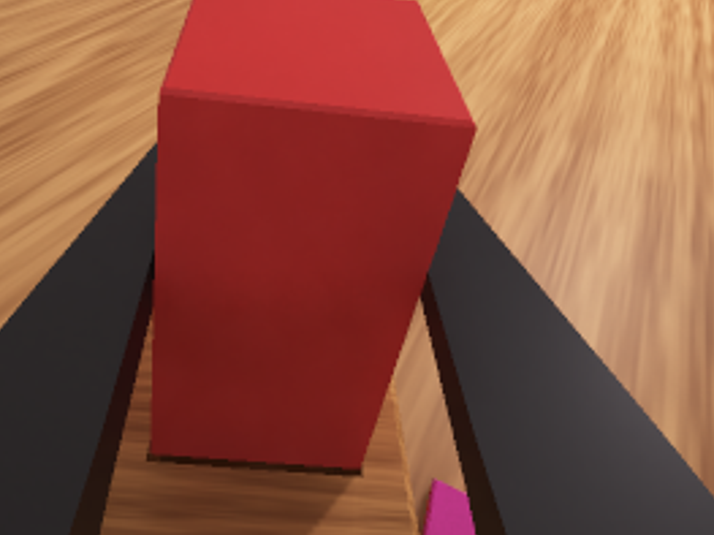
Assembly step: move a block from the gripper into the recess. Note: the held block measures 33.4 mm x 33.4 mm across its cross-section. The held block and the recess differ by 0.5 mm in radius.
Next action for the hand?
It's lined up and straight, so guide it straight in.
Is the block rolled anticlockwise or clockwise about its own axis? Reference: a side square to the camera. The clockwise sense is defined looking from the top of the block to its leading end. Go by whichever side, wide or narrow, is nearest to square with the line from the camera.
anticlockwise
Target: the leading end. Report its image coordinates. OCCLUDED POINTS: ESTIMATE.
(260, 366)
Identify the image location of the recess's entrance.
(260, 368)
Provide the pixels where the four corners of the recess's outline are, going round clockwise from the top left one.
(180, 284), (345, 299), (363, 477), (145, 461)
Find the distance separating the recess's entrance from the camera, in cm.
12.3 cm
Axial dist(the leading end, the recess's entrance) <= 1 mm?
yes
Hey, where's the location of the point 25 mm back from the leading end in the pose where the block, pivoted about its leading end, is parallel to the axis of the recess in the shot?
(276, 271)
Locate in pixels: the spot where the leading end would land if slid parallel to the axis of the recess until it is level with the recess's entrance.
(260, 367)
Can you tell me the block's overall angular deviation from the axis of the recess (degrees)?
0.3
